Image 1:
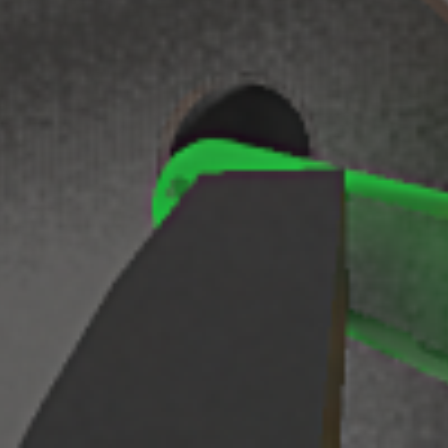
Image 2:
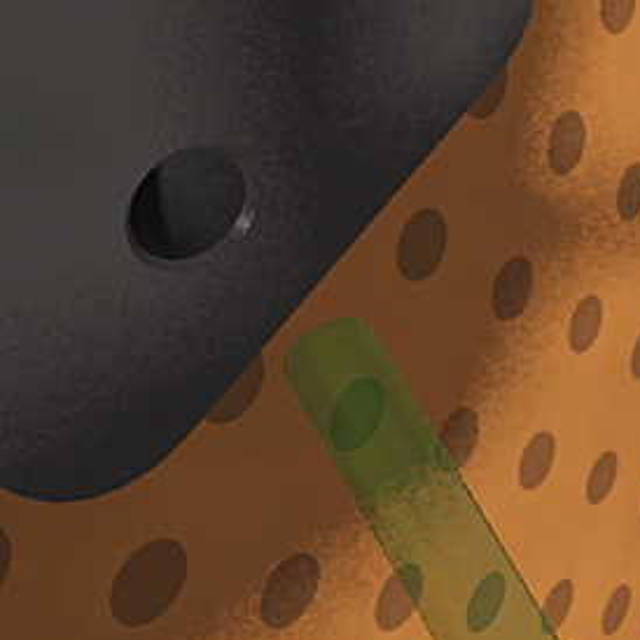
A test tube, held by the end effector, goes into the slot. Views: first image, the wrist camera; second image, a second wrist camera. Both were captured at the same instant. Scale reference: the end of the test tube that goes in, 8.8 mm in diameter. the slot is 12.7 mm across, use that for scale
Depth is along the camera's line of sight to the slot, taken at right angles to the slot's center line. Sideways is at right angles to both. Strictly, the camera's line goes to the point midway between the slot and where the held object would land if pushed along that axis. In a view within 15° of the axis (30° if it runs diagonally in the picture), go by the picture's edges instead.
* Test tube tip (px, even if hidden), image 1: x=206, y=199
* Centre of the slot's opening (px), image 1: x=238, y=157
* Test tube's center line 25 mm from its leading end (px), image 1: x=302, y=232
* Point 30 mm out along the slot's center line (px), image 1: x=173, y=180
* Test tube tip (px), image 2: x=324, y=343
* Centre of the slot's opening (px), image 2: x=194, y=208
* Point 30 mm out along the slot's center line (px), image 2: x=375, y=350
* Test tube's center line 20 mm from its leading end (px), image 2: x=429, y=524
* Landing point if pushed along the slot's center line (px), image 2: x=177, y=226
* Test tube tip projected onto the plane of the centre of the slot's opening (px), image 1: x=256, y=177
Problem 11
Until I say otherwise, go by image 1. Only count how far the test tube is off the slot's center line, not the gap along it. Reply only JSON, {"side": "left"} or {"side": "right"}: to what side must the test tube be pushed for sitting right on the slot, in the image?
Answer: {"side": "left"}
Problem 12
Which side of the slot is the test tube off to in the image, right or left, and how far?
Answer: Right, 1.7 mm
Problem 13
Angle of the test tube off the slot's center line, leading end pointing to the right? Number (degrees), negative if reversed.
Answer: -24.6
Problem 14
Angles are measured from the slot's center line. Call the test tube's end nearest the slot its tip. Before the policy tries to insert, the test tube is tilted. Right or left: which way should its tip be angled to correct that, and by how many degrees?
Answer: Right, 24.6 degrees
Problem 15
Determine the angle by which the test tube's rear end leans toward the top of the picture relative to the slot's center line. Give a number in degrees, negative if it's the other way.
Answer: -1.0
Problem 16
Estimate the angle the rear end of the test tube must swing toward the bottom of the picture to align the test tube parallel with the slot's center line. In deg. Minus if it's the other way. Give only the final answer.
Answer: -1.0
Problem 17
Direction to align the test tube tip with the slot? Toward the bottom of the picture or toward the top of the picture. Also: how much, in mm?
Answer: 1.6 mm up
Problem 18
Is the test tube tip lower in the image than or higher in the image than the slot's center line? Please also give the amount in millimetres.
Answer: 1.6 mm lower
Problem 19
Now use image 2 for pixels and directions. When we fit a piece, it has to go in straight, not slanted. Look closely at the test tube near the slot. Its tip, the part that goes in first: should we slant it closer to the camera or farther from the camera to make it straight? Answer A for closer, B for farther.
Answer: B
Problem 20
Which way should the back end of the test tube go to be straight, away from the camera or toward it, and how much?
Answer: Toward the camera, 16.0 degrees.
